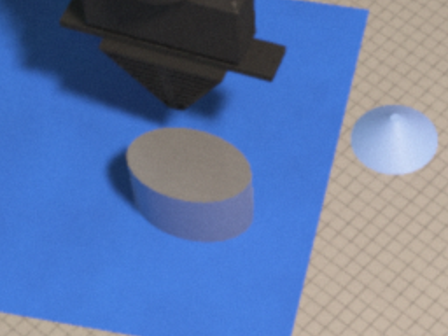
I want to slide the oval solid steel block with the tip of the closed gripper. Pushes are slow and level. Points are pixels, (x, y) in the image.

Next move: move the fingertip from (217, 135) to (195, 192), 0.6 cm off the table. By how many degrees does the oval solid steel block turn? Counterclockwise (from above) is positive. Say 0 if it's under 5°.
0
